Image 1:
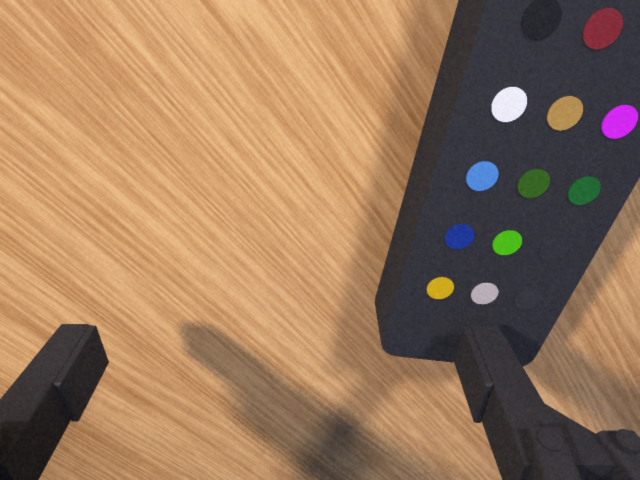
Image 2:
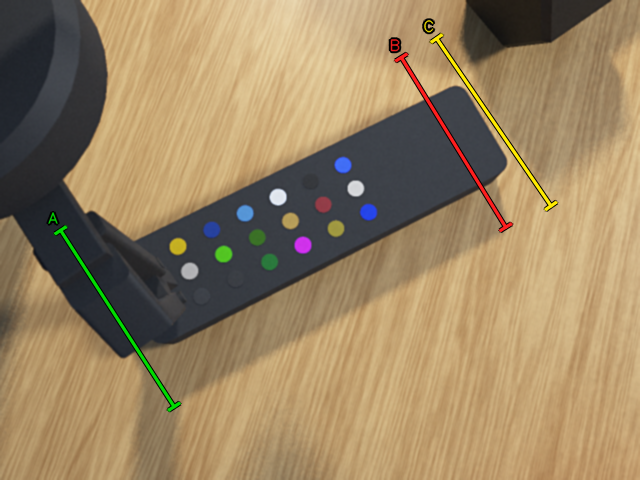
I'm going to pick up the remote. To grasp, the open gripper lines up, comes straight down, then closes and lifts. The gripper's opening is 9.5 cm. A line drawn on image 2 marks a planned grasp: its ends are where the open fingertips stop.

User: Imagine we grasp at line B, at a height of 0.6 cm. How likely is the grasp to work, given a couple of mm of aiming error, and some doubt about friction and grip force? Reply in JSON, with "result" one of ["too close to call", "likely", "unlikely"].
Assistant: {"result": "likely"}
